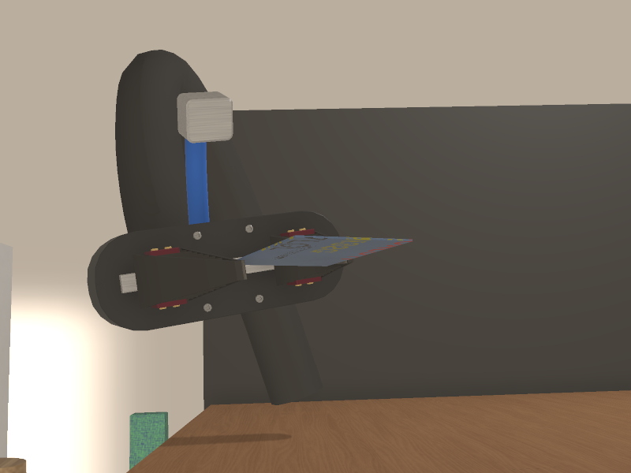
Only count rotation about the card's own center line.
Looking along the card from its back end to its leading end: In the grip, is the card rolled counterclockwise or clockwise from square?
counterclockwise

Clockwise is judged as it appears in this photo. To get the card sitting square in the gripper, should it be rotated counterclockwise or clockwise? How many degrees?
9.0 degrees counterclockwise

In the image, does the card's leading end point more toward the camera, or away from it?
toward

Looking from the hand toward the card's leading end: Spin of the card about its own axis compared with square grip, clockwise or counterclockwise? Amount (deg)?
9.0 degrees counterclockwise

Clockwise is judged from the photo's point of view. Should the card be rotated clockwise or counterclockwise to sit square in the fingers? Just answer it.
counterclockwise
